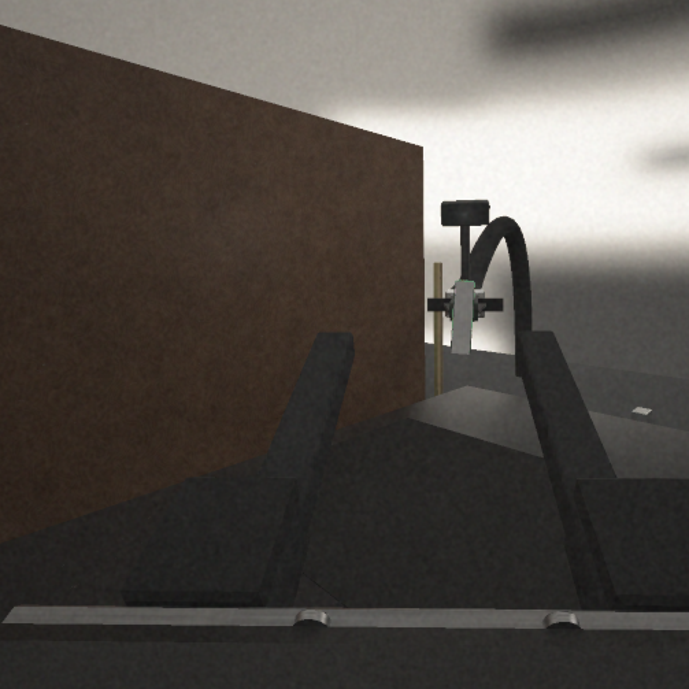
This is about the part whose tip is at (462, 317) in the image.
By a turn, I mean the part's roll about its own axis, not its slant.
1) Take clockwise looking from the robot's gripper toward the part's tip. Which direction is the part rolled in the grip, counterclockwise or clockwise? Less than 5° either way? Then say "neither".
neither
